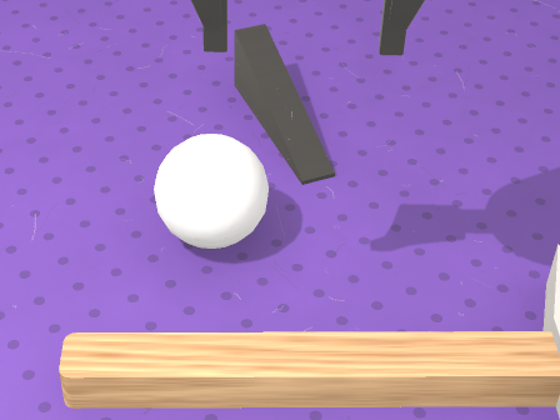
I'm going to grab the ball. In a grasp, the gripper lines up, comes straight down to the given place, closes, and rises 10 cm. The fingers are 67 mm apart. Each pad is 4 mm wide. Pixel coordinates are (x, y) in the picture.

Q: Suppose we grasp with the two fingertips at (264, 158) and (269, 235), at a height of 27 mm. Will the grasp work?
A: No
